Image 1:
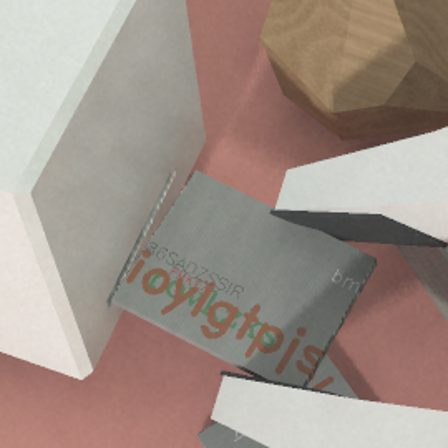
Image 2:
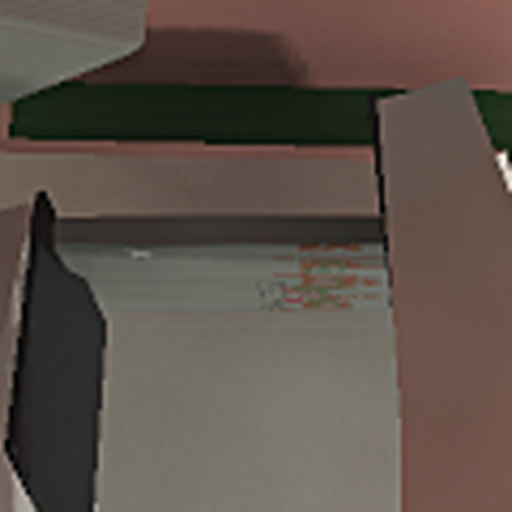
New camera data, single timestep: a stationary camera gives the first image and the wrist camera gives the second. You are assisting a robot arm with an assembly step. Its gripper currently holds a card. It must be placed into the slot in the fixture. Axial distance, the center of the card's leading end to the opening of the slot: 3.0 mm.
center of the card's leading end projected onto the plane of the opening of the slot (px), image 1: (136, 229)
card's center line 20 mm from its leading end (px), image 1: (268, 292)
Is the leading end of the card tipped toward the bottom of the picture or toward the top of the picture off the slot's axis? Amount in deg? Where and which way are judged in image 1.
8° up
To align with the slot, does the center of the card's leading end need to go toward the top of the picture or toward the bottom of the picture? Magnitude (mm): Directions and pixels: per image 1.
0.7 mm down
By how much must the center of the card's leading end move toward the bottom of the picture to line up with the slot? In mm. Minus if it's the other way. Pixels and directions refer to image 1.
0.7
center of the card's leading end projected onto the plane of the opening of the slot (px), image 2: (250, 304)
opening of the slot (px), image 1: (142, 236)
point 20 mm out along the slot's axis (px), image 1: (262, 276)
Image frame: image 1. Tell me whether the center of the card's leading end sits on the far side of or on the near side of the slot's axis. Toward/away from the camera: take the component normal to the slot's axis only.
near side
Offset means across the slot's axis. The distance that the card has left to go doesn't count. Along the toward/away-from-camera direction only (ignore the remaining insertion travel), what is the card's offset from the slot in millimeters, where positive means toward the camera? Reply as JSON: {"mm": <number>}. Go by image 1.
{"mm": 4.1}
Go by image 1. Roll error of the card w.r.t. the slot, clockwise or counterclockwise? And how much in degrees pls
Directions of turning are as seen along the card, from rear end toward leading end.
3° counterclockwise
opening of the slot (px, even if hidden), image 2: (242, 255)
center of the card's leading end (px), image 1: (154, 235)
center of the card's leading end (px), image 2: (244, 299)
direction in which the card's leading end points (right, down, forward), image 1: [-0.89, -0.41, 0.22]
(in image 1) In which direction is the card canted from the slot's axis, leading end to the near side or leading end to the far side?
far side
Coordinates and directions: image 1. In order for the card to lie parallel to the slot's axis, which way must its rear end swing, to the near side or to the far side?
far side
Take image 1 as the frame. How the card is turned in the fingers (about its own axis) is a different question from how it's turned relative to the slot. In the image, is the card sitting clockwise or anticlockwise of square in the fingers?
clockwise
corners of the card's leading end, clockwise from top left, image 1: (195, 169), (196, 175), (112, 303), (110, 298)
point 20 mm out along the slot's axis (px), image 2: (196, 211)
